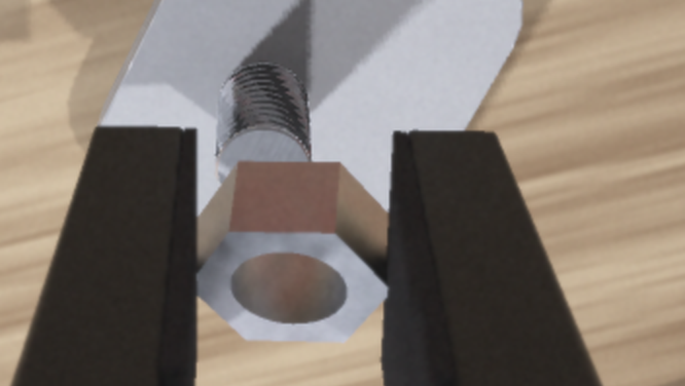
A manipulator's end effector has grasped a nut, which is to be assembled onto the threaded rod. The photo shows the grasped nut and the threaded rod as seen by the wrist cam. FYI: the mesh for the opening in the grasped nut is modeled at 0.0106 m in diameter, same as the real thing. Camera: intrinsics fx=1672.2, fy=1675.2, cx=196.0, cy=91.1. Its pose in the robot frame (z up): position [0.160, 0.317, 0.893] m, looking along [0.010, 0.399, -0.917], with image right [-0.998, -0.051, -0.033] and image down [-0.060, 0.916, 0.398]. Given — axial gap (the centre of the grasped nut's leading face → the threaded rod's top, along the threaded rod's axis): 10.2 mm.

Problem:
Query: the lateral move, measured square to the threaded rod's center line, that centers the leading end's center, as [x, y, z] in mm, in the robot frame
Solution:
[2.9, 0.6, 0.0]
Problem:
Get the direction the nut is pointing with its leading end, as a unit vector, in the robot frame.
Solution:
[-0.07, -0.39, -0.92]
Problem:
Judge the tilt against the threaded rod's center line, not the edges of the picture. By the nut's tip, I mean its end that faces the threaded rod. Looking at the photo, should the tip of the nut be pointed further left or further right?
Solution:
It should be pointed further left.
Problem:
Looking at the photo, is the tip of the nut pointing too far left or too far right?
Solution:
It's pointing too far right.
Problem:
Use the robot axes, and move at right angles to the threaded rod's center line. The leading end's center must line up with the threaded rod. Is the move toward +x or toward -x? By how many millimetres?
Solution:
+x, 3 mm
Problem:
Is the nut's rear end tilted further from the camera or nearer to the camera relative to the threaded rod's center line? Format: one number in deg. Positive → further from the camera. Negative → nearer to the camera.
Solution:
23
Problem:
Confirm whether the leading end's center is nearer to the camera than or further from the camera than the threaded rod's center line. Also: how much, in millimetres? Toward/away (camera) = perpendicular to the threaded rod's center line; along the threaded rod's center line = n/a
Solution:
0 mm
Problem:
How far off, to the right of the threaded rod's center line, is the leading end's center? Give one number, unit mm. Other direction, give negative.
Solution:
3
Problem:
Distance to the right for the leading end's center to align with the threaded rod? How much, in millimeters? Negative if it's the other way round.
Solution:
-3
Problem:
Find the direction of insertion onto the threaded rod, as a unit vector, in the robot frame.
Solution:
[0.00, 0.00, -1.00]
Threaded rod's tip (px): (263, 171)
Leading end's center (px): (295, 216)
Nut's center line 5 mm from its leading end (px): (291, 258)
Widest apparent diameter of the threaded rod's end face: 96 px
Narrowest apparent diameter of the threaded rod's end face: 86 px
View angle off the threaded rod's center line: 26°
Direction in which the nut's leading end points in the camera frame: [0.12, -0.72, 0.68]
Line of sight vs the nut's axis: 51°
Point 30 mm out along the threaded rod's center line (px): (264, 331)
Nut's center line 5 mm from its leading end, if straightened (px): (296, 241)
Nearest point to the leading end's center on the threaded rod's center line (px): (264, 219)
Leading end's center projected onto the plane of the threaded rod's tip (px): (293, 168)
